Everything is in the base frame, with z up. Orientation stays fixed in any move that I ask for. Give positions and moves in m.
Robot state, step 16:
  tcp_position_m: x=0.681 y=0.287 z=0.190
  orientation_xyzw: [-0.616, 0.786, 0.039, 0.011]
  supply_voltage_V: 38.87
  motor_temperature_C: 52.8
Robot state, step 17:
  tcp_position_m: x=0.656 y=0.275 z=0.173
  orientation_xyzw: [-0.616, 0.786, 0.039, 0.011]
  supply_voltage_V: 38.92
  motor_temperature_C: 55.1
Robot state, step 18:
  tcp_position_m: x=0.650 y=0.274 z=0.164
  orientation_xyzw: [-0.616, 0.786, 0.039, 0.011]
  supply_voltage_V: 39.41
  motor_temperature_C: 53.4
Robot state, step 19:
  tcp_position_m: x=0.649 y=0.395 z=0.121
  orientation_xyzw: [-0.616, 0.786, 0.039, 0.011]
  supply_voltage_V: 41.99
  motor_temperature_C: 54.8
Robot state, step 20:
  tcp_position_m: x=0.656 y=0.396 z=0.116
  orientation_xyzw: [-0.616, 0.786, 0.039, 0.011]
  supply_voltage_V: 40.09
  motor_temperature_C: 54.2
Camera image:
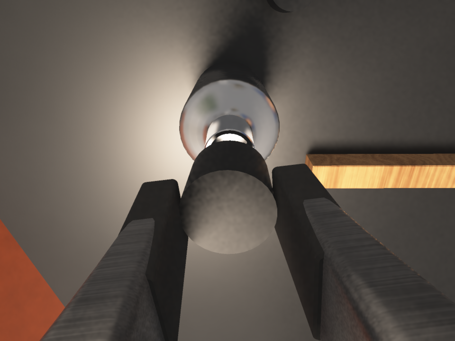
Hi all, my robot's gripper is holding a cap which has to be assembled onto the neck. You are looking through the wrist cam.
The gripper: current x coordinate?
0.656
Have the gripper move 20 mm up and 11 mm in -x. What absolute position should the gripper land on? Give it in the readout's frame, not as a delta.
x=0.645 y=0.396 z=0.136
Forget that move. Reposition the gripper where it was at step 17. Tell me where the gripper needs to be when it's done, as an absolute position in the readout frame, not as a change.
x=0.656 y=0.275 z=0.173
